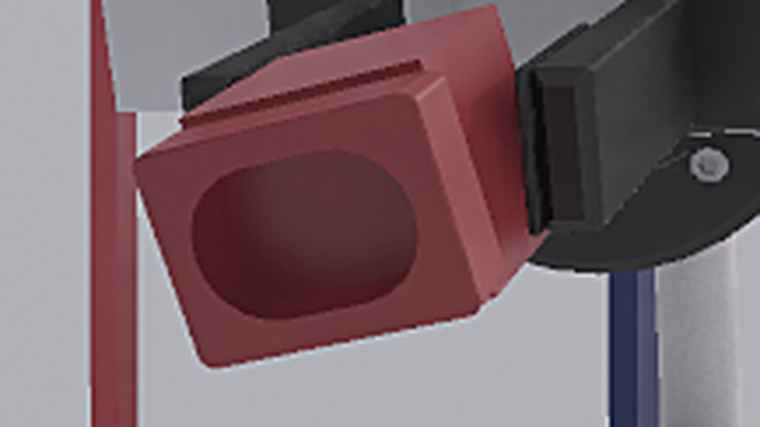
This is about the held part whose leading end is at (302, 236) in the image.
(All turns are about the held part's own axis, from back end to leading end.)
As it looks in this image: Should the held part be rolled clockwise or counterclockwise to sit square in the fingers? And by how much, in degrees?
Clockwise, 12 deg
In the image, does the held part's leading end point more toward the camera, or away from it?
Toward
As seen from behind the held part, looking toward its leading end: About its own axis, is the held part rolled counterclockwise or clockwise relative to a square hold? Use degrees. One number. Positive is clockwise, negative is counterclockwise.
12
